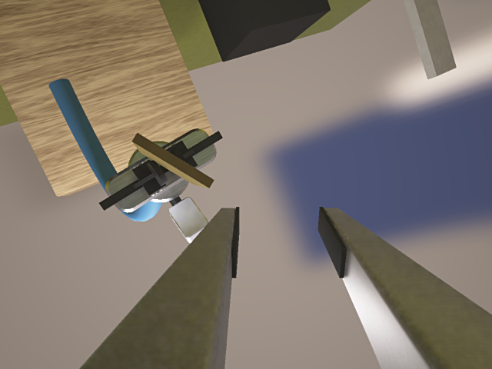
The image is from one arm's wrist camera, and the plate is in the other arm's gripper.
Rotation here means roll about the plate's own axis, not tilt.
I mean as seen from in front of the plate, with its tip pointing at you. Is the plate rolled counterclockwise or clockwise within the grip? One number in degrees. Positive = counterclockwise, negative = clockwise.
+26
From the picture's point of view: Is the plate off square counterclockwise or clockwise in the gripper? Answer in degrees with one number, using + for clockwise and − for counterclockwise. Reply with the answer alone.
-26
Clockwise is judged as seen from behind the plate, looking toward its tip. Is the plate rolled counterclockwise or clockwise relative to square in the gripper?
clockwise
